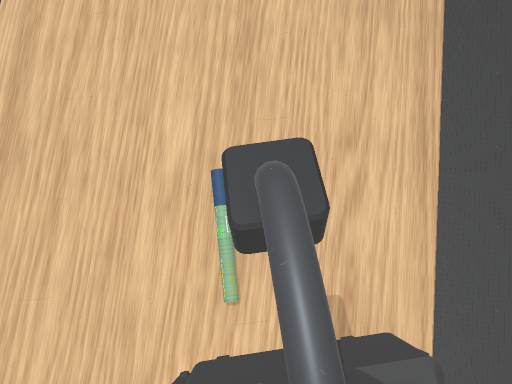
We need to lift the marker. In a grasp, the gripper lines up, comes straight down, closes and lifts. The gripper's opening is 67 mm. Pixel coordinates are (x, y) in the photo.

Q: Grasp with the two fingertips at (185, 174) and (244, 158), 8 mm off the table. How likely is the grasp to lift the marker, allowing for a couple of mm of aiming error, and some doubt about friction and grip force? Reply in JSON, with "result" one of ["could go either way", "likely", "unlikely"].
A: {"result": "could go either way"}
